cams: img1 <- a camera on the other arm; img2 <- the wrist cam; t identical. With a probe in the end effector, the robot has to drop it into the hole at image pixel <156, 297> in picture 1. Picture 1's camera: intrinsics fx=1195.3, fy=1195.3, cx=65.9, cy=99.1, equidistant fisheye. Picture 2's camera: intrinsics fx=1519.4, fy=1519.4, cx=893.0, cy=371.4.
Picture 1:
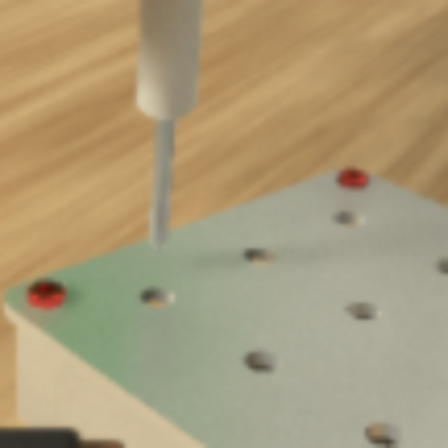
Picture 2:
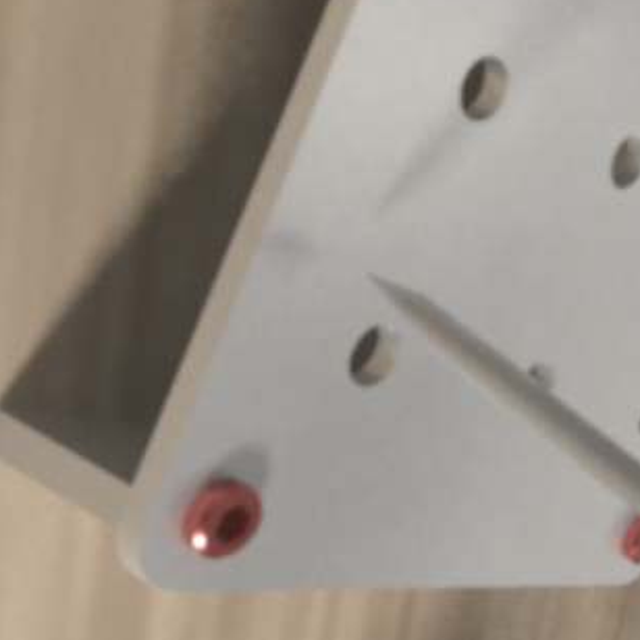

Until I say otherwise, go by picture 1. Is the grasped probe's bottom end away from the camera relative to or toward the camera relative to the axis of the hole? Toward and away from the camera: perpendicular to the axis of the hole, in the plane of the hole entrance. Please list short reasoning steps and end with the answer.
Picture 1: tip at (157, 253), hole at (156, 297)
Picture 2: tip at (368, 275), hole at (375, 355)
Let g be the gap along the axis, d the offset away from picture 1's camera, and s the offset to the right in picture 1
s ≈ -0.3 mm
In picture 1 it looks 6.3 mm out along the axis: 0.86 g + 0.5 d = 6.3
In picture 2 it looks -2.8 mm out along the axis: 0.78 g - 0.52 d + 0.34 s = -2.8
Solving: g = 2.3 mm, d = 8.6 mm
Final answer: away
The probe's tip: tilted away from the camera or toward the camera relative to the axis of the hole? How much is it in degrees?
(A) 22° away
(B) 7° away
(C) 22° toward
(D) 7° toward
A
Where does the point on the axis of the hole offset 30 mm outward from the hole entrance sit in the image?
(168, 94)
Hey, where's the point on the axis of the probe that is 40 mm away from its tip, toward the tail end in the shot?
(169, 39)
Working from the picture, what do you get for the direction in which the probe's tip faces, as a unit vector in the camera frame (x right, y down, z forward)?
[0.02, 0.74, 0.68]
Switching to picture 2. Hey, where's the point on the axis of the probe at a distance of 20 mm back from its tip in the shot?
(601, 457)
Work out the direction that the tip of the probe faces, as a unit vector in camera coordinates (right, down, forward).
[-0.79, -0.60, 0.08]
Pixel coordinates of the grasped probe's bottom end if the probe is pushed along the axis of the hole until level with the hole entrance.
(343, 263)
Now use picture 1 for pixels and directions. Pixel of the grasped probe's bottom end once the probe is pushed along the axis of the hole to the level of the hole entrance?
(156, 267)
